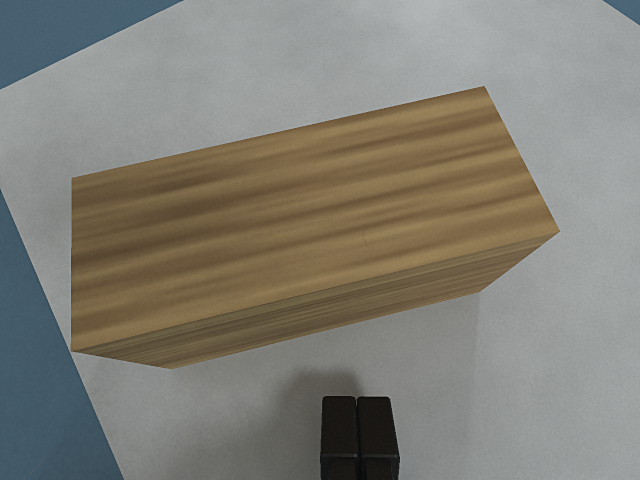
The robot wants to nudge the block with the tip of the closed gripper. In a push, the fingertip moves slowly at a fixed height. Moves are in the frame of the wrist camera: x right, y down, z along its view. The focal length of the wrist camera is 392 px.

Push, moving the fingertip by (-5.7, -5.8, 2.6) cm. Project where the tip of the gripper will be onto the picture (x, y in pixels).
(198, 238)

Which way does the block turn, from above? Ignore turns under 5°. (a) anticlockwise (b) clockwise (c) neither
b

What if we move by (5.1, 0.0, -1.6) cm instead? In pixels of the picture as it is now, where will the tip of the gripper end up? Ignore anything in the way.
(547, 450)
